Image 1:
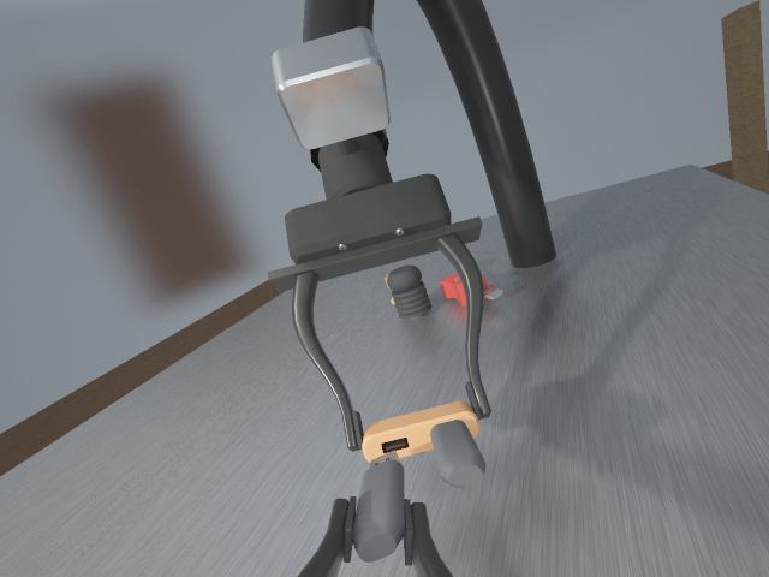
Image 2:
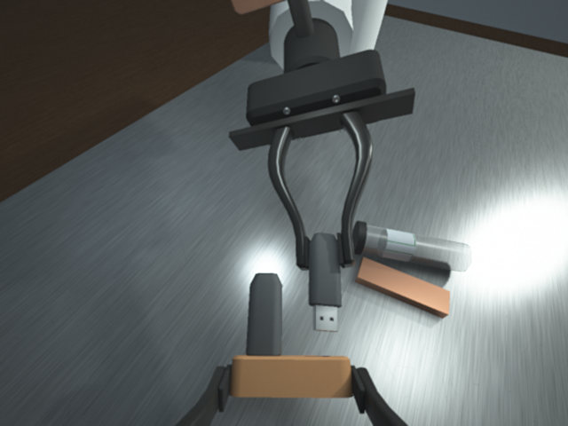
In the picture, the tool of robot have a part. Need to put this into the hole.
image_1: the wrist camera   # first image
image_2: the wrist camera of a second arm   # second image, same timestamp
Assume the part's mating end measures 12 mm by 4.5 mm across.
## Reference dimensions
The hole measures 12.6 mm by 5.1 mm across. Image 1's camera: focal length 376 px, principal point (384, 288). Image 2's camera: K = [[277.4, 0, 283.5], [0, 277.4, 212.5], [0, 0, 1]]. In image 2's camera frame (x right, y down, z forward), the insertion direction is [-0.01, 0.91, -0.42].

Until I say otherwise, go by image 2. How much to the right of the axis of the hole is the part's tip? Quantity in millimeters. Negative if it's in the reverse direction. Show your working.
Leading end at (325, 331), hole at (317, 356)
Gap along the axis ≈ 11.3 mm
Pushed straight in, it lands at (326, 356)
Its miss has a component of 9.7 px to the right
Scale that way ≈ 2.07 px/mm
Offset = 9.7 / 2.07 = 4.7 mm
So: 4.7
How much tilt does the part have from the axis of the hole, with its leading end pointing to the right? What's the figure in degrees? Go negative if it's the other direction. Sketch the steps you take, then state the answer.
Leading end at (325, 331)
50 mm back along its center line: (324, 238)
If it were straight, that would be at (320, 237)
The difference has a component of 3.6 px to the right
At about 1.73 px/mm, that's 3.6 / 1.73 = 2.1 mm
Its rear end leans asin(2.1 / 50) = 2° that way, so its leading end points to the left
So: -2
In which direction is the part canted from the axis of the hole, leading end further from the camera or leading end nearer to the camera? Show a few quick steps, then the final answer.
If it were straight, the part would be seen about 92° from end-on
It's seen about 94° from end-on
Its rear end leans 94 - 92 = 2° further from the camera, so its leading end points nearer to the camera
So: nearer
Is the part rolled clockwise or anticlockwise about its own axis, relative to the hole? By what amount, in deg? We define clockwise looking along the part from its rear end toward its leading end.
anticlockwise, 11°
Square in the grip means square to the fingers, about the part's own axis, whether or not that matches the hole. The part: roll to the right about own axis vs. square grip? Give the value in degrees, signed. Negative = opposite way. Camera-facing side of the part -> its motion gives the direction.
29
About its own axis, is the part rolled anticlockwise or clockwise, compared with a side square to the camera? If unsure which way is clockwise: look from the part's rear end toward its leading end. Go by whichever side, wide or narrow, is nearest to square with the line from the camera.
anticlockwise
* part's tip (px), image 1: (385, 459)
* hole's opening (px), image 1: (395, 445)
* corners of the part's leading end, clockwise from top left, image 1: (370, 460), (395, 449), (399, 458), (375, 469)
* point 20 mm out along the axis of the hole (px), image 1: (395, 466)
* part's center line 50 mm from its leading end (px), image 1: (377, 543)
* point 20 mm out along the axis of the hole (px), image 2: (315, 312)
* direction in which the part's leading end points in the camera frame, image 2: [-0.05, 0.89, -0.44]
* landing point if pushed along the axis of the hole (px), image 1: (385, 447)
